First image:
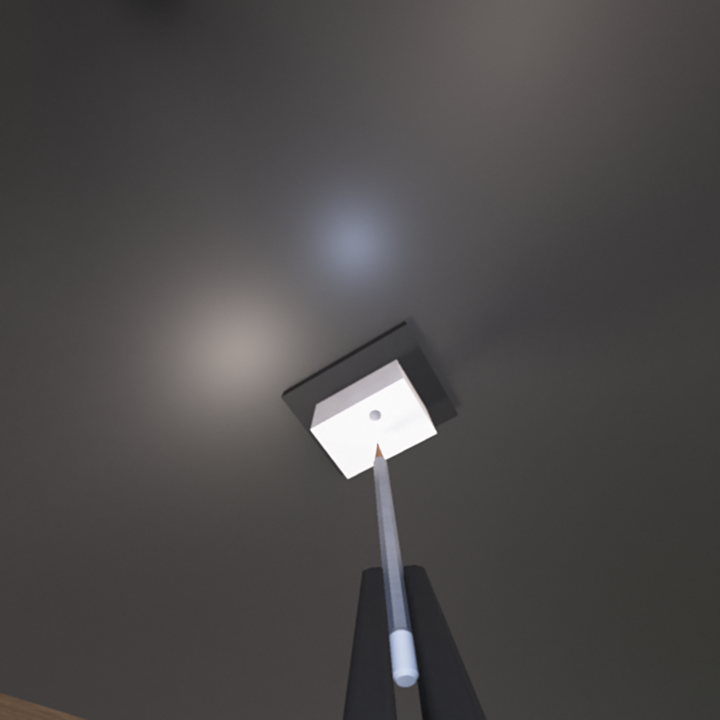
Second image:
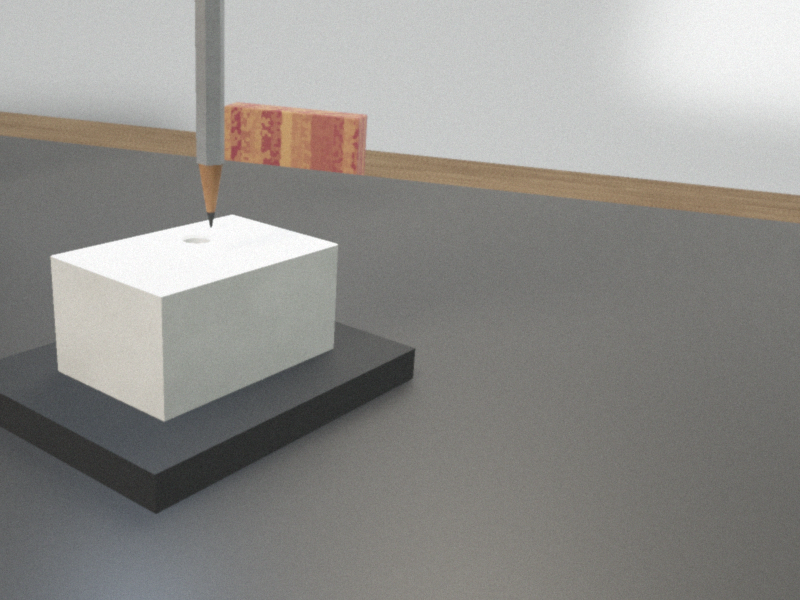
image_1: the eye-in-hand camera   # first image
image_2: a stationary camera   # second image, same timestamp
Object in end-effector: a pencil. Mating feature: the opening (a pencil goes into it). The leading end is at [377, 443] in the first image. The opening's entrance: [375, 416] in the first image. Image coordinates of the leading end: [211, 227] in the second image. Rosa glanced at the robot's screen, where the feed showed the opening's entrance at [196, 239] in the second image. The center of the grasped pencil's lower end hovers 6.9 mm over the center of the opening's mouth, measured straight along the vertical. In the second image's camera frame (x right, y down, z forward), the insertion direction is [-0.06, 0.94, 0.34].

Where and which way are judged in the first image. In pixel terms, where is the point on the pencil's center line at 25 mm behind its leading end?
[381, 472]
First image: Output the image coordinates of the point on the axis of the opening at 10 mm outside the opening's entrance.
[376, 425]
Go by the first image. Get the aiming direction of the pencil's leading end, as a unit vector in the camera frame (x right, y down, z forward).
[-0.02, -0.34, 0.94]
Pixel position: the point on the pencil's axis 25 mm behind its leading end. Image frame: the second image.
[210, 129]
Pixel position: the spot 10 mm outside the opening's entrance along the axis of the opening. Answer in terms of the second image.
[196, 203]
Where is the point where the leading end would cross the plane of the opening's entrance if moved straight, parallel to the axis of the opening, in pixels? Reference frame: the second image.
[211, 253]
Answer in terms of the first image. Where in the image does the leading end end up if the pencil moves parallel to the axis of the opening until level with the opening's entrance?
[376, 436]
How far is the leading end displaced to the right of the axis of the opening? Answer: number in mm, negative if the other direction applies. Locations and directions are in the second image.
3.7
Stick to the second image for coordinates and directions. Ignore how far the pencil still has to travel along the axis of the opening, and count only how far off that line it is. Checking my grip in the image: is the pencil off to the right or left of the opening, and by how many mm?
Right, 3.7 mm
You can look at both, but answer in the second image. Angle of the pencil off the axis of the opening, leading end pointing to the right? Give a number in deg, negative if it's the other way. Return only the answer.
0.0
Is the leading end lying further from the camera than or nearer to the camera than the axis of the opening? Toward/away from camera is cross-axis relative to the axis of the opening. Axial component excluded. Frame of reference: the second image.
nearer
